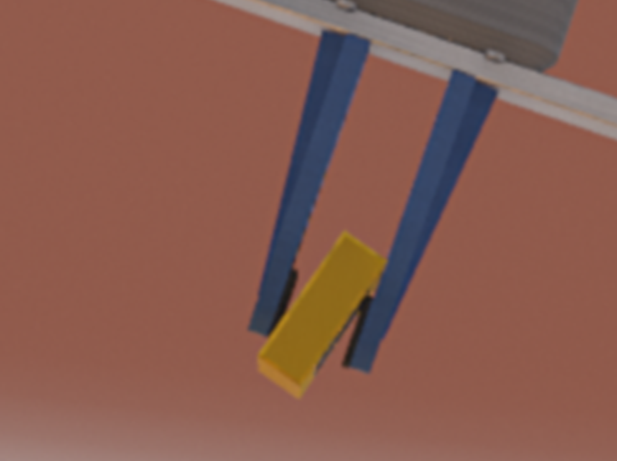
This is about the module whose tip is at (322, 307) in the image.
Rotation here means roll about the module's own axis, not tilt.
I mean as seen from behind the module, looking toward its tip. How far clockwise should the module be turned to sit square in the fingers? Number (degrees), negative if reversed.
15

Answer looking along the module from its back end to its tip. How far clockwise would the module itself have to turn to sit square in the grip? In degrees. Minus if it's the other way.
15

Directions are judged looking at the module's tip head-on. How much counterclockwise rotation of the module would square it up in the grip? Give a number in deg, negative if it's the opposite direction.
15

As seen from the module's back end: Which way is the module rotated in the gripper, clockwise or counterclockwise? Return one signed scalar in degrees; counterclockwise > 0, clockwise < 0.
15
